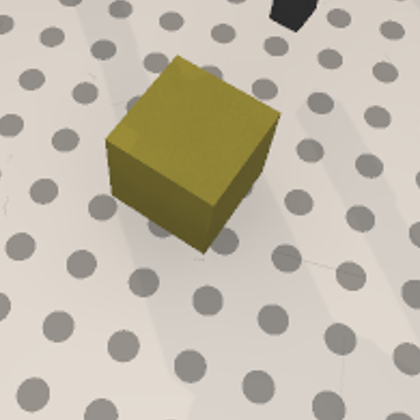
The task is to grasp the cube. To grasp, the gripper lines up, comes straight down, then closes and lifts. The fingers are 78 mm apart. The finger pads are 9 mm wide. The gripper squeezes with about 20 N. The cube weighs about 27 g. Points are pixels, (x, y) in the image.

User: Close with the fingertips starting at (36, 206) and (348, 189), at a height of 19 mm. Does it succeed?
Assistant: No
